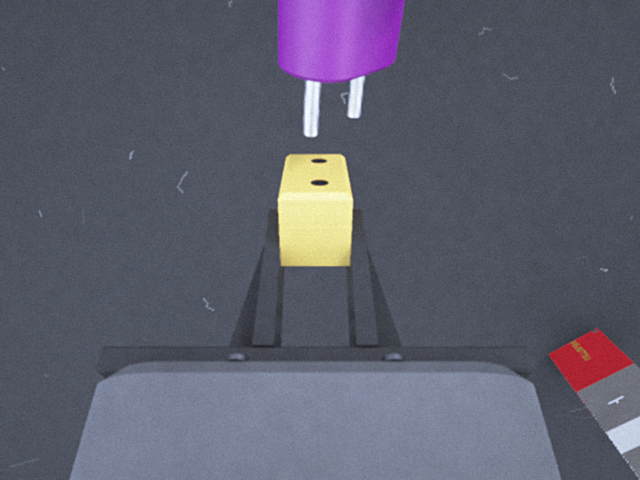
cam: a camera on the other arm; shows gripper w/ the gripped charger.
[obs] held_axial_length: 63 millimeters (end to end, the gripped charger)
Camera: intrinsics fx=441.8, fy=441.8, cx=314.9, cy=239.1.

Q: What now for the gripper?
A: Tilt the gripped charger's back end 3.3° to the left and 10.6° away from the viewer, pivoting on its tip. Twist it 42.5° anticlockwise, as seen from its back end. Shift the gripped charger 3.8 mm to the left and 5.2 mm toward the viewer. Then slide it straight in.
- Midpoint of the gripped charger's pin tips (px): [332, 125]
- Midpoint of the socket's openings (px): [319, 171]
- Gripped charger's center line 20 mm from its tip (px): [338, 53]
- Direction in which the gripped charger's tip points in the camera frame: [-0.05, 0.78, 0.63]
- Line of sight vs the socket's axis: 70.6°
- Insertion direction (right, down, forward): [0.00, 0.88, 0.47]
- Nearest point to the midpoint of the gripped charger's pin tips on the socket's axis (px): [319, 129]
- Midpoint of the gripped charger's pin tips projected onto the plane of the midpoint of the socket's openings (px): [332, 165]
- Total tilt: 11.1°
